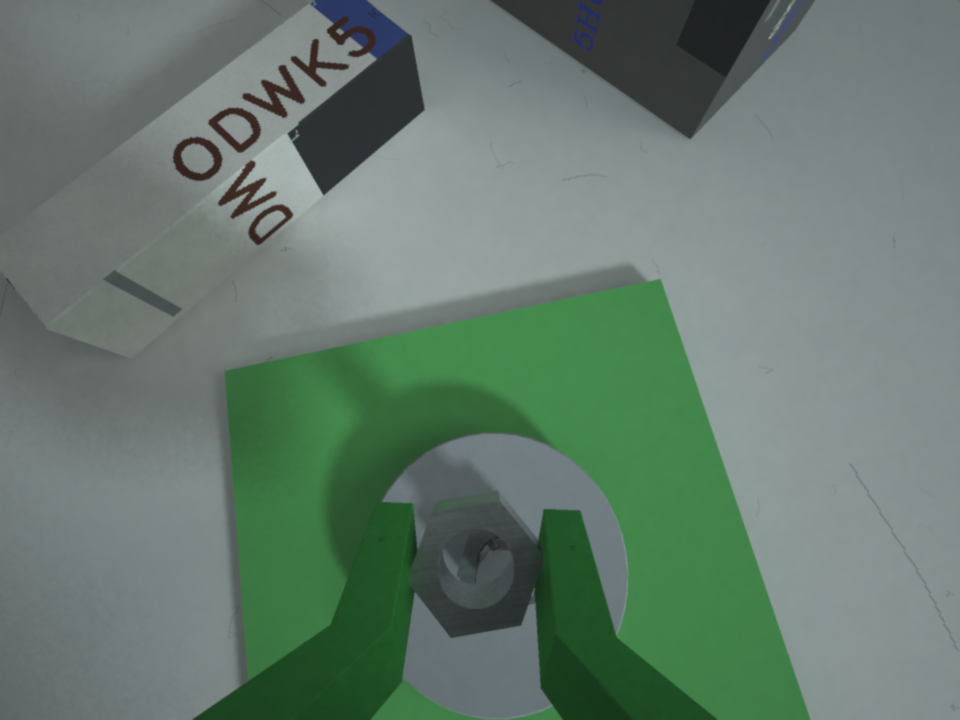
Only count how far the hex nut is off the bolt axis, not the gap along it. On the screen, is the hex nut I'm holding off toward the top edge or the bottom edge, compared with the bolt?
top
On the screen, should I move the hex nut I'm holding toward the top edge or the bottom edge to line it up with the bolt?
bottom
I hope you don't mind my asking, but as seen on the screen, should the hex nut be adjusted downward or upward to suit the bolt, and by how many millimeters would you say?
Downward, 7 mm
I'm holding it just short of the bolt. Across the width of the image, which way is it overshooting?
To the left.
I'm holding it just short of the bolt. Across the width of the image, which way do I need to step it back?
To the right.
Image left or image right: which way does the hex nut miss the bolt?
Image left
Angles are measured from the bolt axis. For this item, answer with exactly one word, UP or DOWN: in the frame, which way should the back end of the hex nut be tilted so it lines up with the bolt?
UP
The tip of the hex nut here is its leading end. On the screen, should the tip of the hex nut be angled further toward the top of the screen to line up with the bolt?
No
